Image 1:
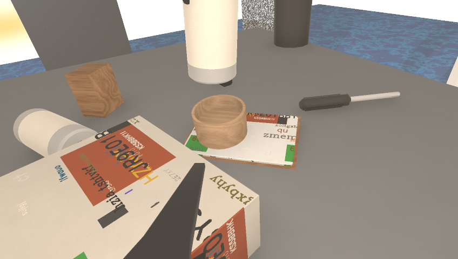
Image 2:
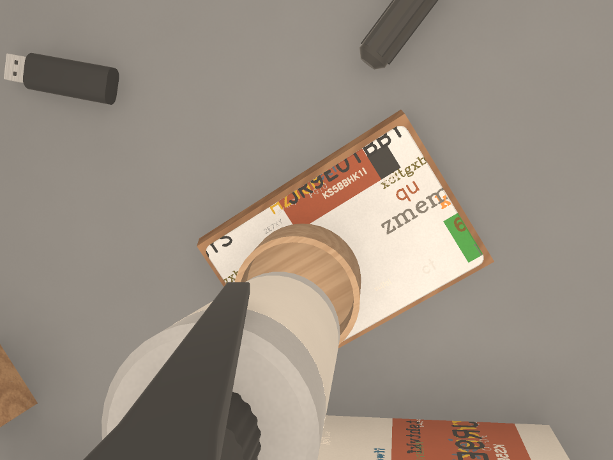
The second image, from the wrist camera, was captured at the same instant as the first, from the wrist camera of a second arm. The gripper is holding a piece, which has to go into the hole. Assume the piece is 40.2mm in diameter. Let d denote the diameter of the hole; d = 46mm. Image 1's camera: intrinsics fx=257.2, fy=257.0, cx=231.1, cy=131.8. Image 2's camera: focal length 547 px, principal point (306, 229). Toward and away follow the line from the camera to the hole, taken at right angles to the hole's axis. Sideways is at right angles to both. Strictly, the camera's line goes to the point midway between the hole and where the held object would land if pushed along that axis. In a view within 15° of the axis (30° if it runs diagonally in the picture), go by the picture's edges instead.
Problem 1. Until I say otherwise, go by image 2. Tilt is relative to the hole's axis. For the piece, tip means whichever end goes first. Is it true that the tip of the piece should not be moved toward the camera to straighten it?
No
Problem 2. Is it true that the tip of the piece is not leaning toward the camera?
Yes
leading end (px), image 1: (212, 75)
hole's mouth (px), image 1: (218, 109)
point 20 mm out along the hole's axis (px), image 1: (215, 90)
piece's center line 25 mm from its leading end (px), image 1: (211, 45)
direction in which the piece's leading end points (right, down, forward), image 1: [-0.02, 0.83, 0.56]
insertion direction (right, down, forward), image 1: [0.10, 0.76, 0.64]
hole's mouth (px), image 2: (295, 298)
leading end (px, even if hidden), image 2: (280, 330)
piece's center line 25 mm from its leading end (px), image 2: (267, 349)
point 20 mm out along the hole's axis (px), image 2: (288, 316)
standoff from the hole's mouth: 35 mm
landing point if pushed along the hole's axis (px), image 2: (294, 298)
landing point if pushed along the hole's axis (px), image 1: (218, 108)
